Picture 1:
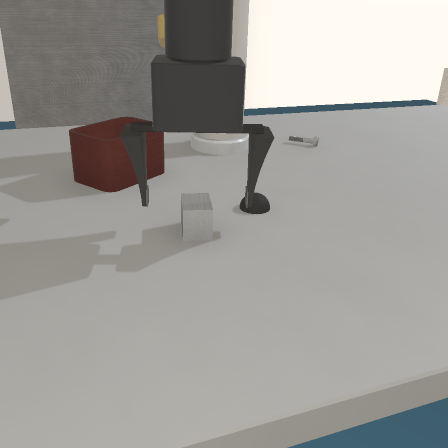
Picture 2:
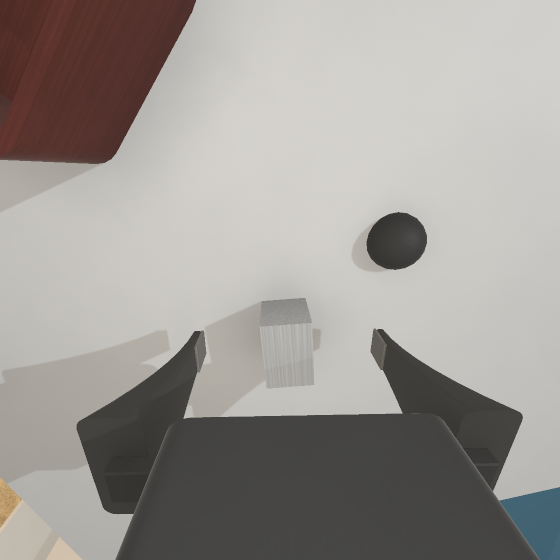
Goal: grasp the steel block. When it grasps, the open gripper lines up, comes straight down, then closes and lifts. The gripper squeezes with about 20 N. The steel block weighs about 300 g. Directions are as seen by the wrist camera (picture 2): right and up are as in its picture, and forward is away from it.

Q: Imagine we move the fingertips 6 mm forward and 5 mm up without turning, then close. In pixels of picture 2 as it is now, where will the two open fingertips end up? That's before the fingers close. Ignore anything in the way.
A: (208, 331) and (368, 329)

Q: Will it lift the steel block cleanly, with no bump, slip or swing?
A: Yes.

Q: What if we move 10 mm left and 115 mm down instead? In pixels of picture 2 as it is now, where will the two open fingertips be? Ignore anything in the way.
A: (187, 542) and (354, 537)

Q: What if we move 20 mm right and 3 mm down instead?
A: (240, 348) and (406, 346)
